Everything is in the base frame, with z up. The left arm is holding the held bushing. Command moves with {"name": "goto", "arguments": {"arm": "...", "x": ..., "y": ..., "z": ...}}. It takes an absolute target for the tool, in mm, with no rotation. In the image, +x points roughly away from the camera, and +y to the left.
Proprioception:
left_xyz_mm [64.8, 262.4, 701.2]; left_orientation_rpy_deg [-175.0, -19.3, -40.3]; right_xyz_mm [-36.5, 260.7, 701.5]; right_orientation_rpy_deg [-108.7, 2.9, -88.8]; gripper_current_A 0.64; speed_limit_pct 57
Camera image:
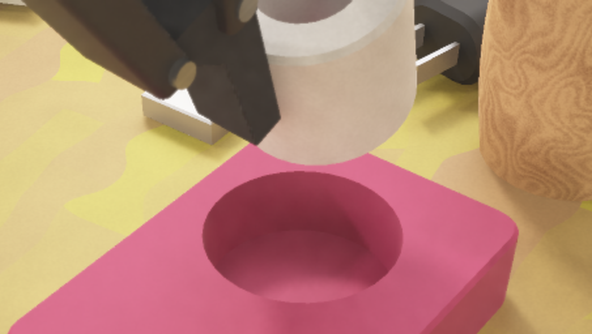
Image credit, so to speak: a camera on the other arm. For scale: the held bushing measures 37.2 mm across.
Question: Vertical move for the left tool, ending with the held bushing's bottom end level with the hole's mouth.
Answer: {"name": "goto", "arguments": {"arm": "left", "x": 64.8, "y": 262.4, "z": 674.3}}

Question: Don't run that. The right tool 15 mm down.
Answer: {"name": "goto", "arguments": {"arm": "right", "x": -36.5, "y": 260.7, "z": 686.5}}
